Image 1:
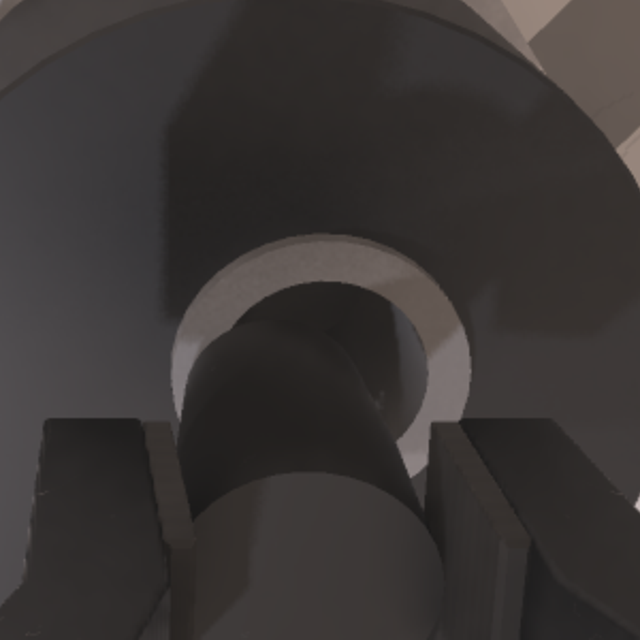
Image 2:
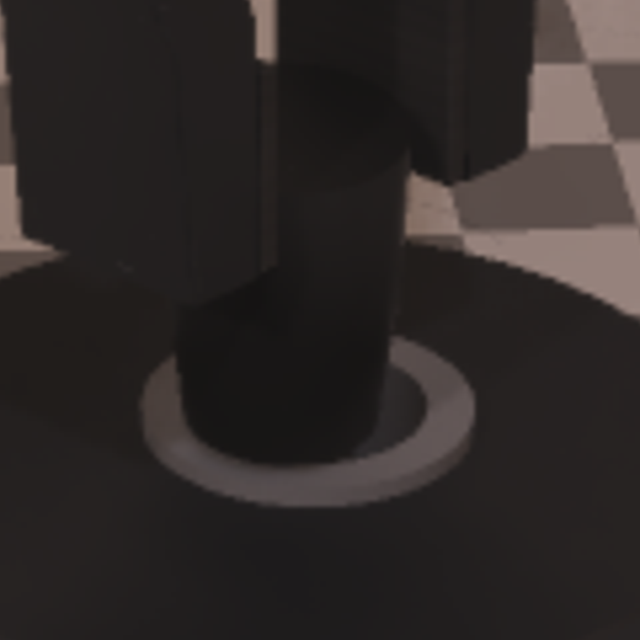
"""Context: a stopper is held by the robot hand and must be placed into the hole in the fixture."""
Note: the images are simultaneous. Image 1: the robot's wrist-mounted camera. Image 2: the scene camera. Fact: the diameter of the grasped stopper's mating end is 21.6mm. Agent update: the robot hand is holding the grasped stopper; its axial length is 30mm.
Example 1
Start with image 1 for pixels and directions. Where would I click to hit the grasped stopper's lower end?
(272, 397)
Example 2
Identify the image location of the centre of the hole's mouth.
(320, 378)
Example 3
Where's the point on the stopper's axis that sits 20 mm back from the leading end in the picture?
(292, 514)
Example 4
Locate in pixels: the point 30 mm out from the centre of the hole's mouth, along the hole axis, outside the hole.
(378, 548)
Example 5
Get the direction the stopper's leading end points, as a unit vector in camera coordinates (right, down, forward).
[0.07, -0.34, 0.94]
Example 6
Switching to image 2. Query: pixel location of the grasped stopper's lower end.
(280, 411)
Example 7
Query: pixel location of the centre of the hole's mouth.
(308, 404)
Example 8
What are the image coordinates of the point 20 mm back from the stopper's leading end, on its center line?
(283, 224)
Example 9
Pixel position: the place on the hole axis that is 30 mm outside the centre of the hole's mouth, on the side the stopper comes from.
(311, 114)
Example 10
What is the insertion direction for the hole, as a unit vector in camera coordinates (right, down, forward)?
[-0.04, 0.80, 0.59]
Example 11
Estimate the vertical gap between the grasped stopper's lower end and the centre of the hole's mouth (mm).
1.9
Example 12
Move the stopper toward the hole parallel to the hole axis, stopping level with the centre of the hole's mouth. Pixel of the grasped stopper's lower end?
(280, 428)
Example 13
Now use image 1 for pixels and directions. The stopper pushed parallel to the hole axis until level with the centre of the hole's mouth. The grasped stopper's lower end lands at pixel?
(270, 388)
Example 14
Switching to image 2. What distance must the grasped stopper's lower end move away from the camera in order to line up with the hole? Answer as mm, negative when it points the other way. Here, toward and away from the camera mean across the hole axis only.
4.7
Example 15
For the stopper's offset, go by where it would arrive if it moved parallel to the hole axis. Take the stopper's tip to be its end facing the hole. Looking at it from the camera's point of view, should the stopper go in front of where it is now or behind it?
behind
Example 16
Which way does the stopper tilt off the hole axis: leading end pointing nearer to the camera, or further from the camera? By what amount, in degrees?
3° further
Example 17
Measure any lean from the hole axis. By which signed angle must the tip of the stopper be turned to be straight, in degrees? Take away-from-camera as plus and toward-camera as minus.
-3°
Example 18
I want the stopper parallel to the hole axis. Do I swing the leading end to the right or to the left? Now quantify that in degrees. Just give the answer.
1° right
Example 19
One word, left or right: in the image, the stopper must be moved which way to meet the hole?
right
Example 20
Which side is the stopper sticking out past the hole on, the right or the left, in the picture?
left
